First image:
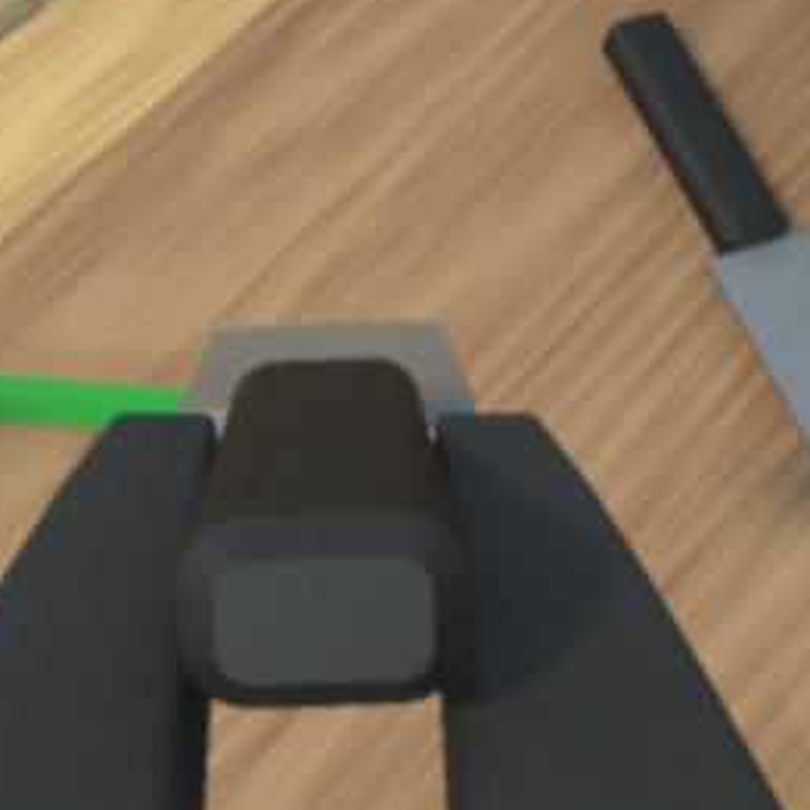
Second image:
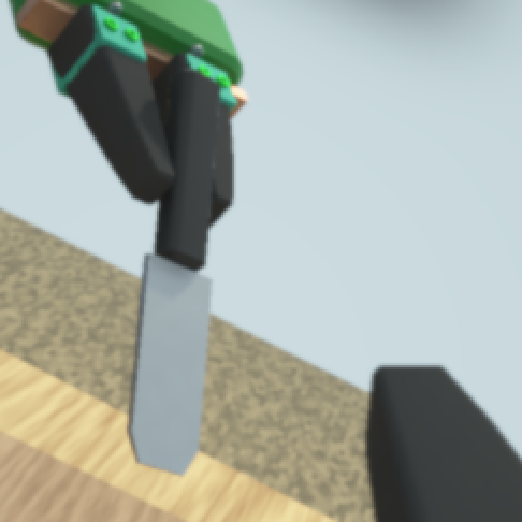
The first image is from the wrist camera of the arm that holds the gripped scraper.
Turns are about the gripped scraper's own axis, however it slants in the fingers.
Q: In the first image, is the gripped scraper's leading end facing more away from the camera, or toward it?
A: Away

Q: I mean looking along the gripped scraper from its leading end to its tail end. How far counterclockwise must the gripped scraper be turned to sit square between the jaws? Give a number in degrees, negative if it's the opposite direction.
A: 2.2

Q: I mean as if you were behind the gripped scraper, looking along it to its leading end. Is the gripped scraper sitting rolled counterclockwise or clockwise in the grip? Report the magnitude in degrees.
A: Counterclockwise, 2.2 degrees
